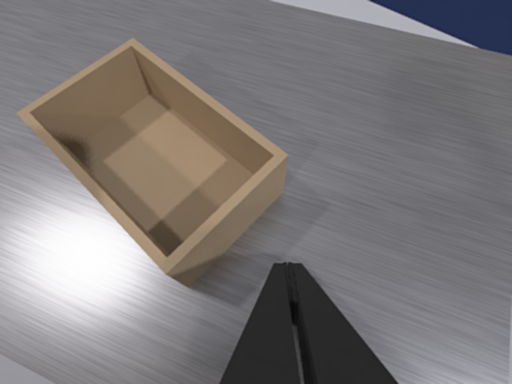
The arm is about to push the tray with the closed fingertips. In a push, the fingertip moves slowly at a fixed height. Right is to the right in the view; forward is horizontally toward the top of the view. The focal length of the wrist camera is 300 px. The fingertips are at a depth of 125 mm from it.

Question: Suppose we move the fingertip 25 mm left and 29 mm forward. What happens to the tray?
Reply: It slides along with almost no turn.

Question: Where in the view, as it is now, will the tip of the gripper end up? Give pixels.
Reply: (230, 208)
